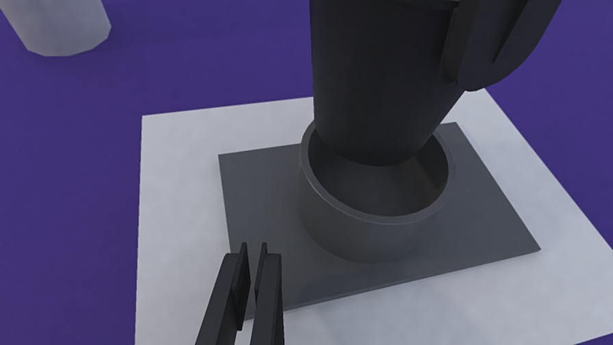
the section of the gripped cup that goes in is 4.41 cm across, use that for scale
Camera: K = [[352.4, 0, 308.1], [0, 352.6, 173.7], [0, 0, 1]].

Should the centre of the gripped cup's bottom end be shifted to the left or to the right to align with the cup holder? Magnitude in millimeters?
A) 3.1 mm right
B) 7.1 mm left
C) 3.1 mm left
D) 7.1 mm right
D
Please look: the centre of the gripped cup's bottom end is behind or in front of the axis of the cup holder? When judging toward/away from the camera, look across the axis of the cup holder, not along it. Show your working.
Leading end at (369, 121), cup holder at (378, 154)
Gap along the axis ≈ 8.8 mm
Pushed straight in, it lands at (365, 136)
Its miss has a component of 13.2 px away from the viewer
Scale that way ≈ 1.81 px/mm
Offset = 13.2 / 1.81 = 7.3 mm
Final answer: Behind
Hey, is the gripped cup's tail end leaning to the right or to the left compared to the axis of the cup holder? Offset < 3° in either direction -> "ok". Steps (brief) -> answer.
Leading end at (369, 121)
30 mm back along its center line: (390, 56)
If it were straight, that would be at (389, 55)
The difference has a component of 0.5 px to the right
At about 3.11 px/mm, that's 0.5 / 3.11 = 0.2 mm
Its tail end leans asin(0.2 / 30) = 0° that way
Final answer: ok
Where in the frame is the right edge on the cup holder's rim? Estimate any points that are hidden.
(448, 176)
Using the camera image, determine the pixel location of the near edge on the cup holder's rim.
(360, 211)
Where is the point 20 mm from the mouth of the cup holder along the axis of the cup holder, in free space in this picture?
(391, 118)
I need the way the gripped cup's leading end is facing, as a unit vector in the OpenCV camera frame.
[-0.08, 0.58, 0.81]
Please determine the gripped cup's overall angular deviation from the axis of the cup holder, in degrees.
0
